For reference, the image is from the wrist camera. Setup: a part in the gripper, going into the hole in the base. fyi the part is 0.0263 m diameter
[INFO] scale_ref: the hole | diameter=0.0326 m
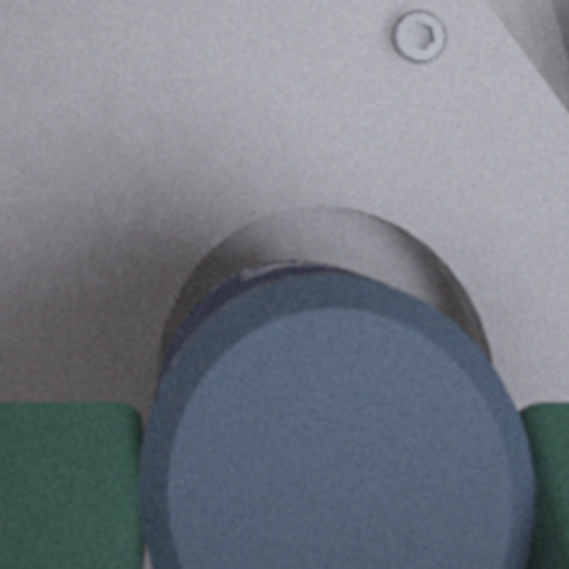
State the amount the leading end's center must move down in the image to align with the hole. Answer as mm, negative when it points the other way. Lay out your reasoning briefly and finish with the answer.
Leading end at (296, 406), hole at (325, 380)
Gap along the axis ≈ 3.5 mm
Pushed straight in, it lands at (295, 400)
Its miss has a component of 20.3 px down in the image
Scale that way ≈ 11.22 px/mm
Offset = 20.3 / 11.22 = 1.8 mm
Answer: -1.8

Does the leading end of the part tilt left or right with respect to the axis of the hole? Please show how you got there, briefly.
Leading end at (296, 406)
30 mm back along its center line: (333, 478)
If it were straight, that would be at (319, 482)
The difference has a component of 14.2 px right
At about 14.82 px/mm, that's 14.2 / 14.82 = 1.0 mm
Its rear end leans asin(1.0 / 30) = 2° that way, so its leading end points left
Answer: Left

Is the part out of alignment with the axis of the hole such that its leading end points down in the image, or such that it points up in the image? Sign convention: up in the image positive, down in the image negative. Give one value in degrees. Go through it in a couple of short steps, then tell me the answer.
Leading end at (296, 406)
30 mm back along its center line: (333, 478)
If it were straight, that would be at (319, 482)
The difference has a component of 4.4 px up in the image
At about 16.21 px/mm, that's 4.4 / 16.21 = 0.3 mm
Its rear end leans asin(0.3 / 30) = 1° that way, so its leading end points down in the image
Answer: -1

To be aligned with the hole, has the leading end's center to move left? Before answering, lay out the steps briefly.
Leading end at (296, 406), hole at (325, 380)
Gap along the axis ≈ 3.5 mm
Pushed straight in, it lands at (295, 400)
Its miss has a component of 30.5 px left
Scale that way ≈ 10.44 px/mm
Offset = 30.5 / 10.44 = 2.9 mm
Answer: No
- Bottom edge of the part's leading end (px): (299, 539)
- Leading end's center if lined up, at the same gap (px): (327, 386)
